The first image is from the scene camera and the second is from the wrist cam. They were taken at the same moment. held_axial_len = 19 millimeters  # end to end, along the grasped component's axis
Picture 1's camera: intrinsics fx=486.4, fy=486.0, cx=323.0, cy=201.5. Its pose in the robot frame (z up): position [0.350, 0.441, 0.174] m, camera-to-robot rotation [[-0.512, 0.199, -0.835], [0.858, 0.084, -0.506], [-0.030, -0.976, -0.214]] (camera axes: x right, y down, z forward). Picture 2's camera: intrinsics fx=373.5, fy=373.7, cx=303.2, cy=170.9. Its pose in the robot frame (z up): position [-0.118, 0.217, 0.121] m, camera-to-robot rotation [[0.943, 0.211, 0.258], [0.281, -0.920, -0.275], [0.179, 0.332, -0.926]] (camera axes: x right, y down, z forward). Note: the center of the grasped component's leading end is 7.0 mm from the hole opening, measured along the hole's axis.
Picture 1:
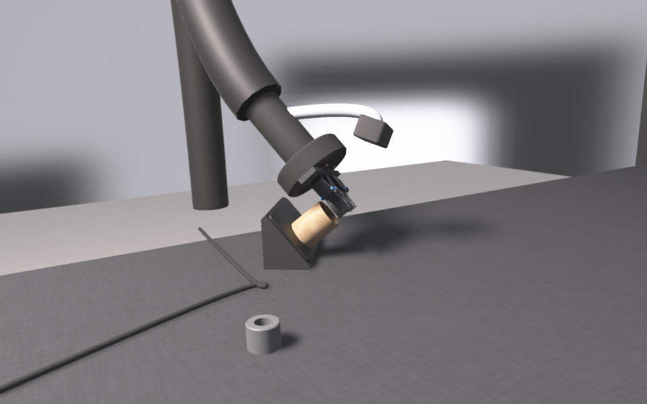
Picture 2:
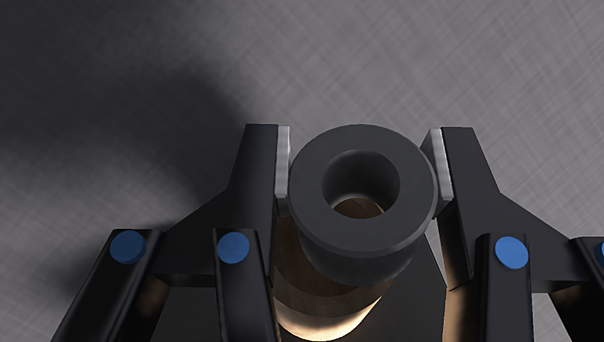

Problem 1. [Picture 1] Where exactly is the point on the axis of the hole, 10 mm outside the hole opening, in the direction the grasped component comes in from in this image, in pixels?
(336, 207)
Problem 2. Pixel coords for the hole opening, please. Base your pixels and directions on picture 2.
(325, 237)
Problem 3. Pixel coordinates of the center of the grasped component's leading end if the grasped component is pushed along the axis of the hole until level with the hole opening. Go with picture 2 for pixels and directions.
(353, 237)
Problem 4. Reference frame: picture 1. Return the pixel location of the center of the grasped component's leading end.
(332, 209)
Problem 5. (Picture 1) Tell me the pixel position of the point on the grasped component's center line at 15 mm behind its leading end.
(343, 200)
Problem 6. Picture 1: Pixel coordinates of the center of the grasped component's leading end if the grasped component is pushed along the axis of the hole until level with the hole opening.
(327, 213)
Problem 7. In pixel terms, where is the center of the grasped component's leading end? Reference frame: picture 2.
(357, 225)
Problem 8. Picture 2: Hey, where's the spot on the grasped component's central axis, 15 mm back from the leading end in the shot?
(359, 193)
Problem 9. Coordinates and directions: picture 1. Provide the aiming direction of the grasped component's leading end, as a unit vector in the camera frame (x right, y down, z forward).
[-0.77, 0.63, 0.11]
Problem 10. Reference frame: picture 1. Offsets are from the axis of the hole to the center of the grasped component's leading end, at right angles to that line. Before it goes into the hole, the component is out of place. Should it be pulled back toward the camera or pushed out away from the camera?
Pushed out
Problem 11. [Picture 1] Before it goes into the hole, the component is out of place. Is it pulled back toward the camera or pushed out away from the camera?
Pulled back
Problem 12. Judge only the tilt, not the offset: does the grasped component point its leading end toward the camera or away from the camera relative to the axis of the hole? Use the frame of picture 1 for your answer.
toward
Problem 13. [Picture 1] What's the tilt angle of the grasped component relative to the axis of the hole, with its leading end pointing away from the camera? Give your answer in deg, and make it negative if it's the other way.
-6
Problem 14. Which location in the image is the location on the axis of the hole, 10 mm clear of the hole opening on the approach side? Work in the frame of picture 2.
(328, 218)
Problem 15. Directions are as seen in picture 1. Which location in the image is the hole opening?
(329, 213)
